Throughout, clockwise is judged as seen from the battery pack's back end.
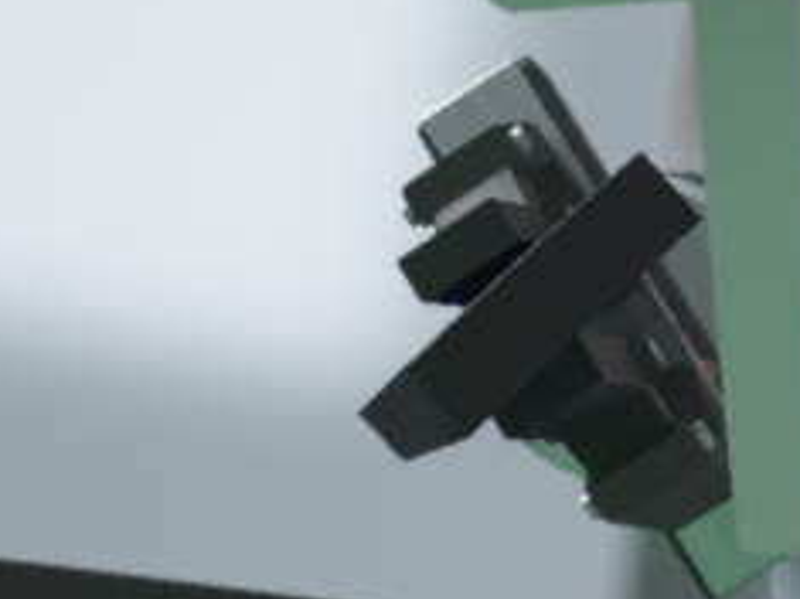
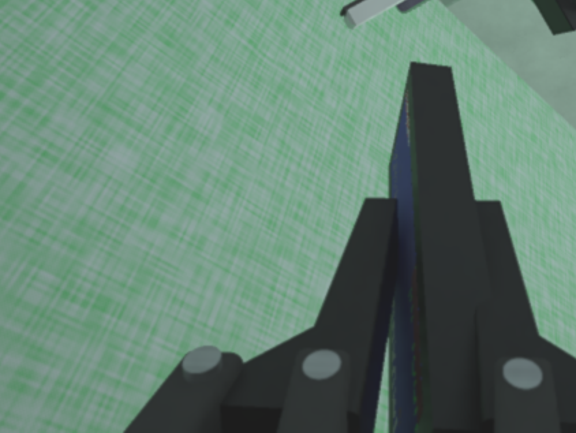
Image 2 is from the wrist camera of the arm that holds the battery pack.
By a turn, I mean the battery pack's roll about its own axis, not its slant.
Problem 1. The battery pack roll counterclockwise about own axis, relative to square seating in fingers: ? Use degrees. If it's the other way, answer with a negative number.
-12
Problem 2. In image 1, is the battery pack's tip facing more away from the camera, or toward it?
toward
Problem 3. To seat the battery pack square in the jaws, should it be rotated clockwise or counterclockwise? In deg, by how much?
12 deg counterclockwise
